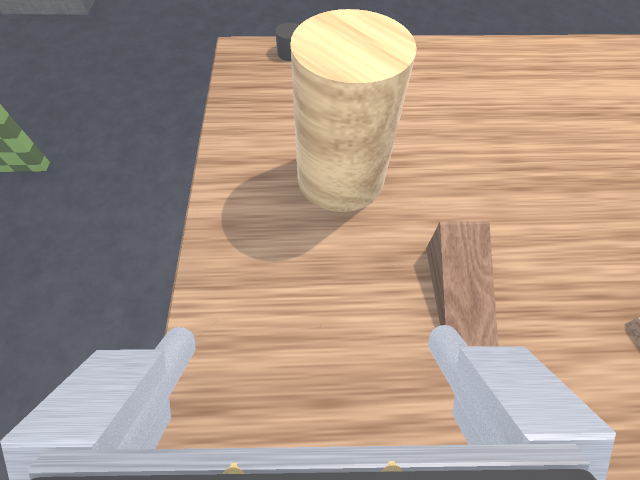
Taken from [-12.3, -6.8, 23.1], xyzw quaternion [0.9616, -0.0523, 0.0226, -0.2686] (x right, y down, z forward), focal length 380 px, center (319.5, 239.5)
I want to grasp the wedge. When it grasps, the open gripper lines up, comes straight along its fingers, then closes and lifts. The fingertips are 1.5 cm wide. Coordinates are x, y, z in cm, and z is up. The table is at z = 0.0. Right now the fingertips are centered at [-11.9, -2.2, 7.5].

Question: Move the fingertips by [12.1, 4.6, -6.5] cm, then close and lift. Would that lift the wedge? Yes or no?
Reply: Yes
